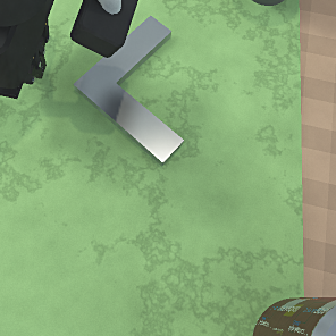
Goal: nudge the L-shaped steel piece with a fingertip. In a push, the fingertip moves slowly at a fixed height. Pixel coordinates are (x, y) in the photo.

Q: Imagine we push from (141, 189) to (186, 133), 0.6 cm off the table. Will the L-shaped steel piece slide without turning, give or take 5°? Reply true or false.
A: false
